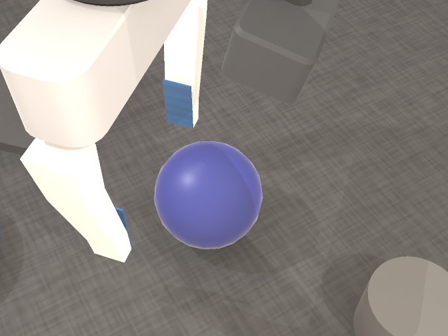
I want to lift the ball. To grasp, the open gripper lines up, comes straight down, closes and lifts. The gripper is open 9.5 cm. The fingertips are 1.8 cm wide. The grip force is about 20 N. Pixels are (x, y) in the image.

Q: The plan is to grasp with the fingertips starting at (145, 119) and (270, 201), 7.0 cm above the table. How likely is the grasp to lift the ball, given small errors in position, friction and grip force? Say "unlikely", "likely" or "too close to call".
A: unlikely
